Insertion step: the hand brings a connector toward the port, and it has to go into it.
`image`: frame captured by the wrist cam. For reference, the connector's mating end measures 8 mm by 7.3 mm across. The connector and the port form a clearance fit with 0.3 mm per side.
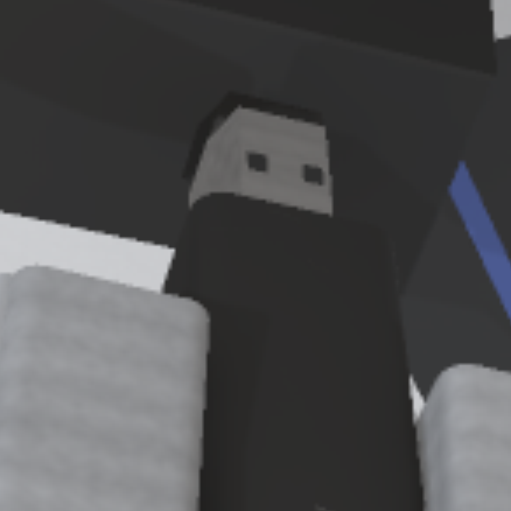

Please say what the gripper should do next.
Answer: Swing the connector's rear end 3° left and 4° away from the camera, pivoting on its tip. Move the connector 1 mm away from the camera. Then push it straight in.
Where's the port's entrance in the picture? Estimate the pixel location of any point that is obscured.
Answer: (260, 148)
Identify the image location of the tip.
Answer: (265, 160)
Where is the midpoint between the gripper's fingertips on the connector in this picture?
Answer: (280, 445)
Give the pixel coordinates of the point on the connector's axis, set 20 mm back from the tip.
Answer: (276, 367)
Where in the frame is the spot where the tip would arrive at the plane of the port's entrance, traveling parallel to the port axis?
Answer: (266, 133)
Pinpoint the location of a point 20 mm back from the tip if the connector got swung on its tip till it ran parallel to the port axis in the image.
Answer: (256, 386)
